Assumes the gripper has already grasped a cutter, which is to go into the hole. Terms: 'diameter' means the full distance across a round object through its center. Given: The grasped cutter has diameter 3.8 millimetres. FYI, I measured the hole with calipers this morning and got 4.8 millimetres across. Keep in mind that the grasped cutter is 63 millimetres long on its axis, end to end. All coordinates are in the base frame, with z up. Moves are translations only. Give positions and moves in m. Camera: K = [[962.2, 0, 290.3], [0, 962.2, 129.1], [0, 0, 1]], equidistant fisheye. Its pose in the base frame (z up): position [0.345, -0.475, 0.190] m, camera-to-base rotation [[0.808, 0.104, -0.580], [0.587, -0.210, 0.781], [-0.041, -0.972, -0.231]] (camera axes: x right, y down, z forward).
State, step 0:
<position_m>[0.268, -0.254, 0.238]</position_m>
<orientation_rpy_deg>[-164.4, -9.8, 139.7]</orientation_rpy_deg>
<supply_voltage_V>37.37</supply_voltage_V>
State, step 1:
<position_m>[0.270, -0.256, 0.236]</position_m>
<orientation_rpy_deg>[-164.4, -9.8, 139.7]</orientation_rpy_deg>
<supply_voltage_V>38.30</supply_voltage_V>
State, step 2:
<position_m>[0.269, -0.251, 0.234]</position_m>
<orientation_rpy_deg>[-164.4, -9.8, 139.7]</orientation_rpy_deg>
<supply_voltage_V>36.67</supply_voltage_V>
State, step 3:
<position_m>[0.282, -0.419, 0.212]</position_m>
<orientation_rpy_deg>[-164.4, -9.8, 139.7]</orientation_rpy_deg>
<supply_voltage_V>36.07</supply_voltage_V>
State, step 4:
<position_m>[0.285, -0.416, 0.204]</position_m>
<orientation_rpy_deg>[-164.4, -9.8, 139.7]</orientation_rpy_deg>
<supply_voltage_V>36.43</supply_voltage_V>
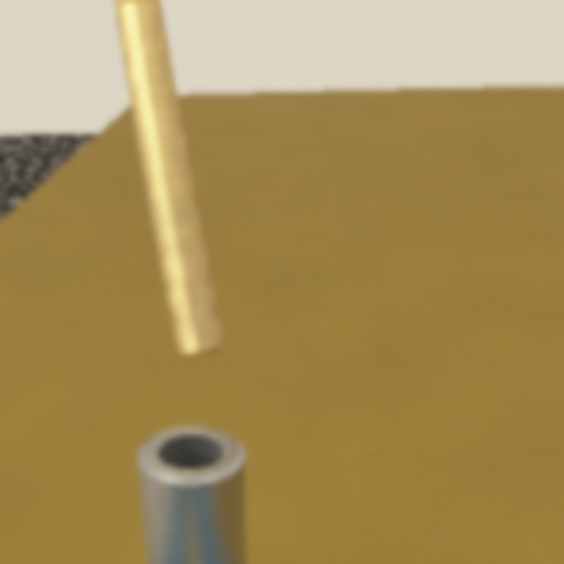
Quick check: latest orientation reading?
[-164.4, -9.8, 139.7]

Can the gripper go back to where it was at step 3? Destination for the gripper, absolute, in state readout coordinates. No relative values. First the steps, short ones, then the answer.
Now at [0.285, -0.416, 0.204]
Move by [-0.003, -0.003, 0.008]
x: 0.285 - 0.003 = 0.282
y: -0.416 - 0.003 = -0.419
z: 0.204 + 0.008 = 0.212
Answer: [0.282, -0.419, 0.212]

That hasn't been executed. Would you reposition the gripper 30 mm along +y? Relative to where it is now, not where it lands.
[0.000, 0.030, 0.000]
